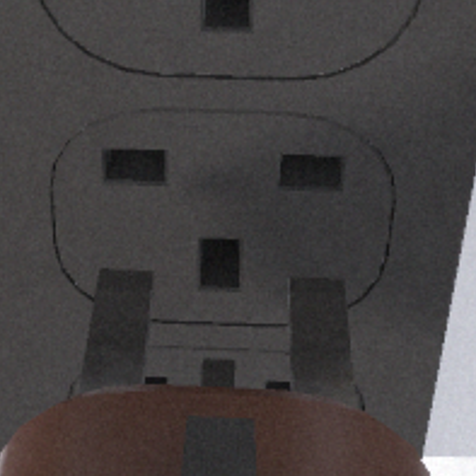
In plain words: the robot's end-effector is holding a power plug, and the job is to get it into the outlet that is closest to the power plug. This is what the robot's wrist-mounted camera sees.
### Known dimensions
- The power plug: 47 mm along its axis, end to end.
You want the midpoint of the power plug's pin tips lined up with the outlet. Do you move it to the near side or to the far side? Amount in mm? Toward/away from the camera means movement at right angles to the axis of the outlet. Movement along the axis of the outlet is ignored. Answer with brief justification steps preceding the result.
Tip at (219, 336), outlet at (221, 224)
Gap along the axis ≈ 12.1 mm
Pushed straight in, it lands at (221, 255)
Its miss has a component of 30.6 px to the far side
Scale that way ≈ 5.44 px/mm
Offset = 30.6 / 5.44 = 5.6 mm
Answer: near side, 5.6 mm
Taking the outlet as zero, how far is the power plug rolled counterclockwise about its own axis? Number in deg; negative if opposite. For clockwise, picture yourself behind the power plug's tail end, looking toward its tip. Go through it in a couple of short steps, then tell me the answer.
Across its tip, its midline runs from (103, 331) to (336, 342)
Matched to the outlet, that would run from (103, 331) to (336, 342)
So it's rolled about 0°
Answer: 0
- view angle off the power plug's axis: 53 degrees
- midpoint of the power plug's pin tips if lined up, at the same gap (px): (219, 305)
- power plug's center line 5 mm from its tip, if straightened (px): (218, 375)
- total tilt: 1 degree
